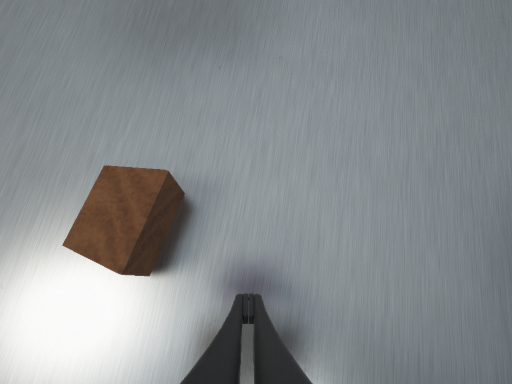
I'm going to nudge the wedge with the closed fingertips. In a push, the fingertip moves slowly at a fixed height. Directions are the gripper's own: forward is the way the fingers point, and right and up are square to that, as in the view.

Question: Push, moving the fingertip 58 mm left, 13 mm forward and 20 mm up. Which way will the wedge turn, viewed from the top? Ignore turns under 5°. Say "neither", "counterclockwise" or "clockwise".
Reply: clockwise

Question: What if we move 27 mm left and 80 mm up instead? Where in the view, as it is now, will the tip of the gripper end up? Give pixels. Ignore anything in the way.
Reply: (176, 103)
